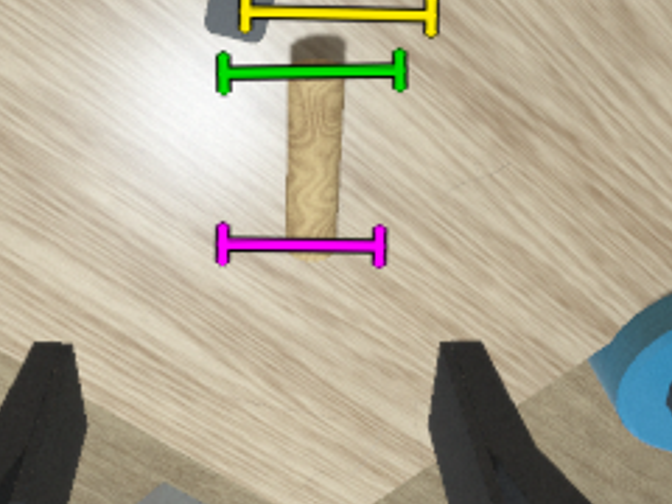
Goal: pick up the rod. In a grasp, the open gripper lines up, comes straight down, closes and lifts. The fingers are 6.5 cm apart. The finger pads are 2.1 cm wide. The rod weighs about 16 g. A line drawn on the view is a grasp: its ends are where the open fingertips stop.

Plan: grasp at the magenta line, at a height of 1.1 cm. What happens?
It's held firmly, and lifts cleanly.
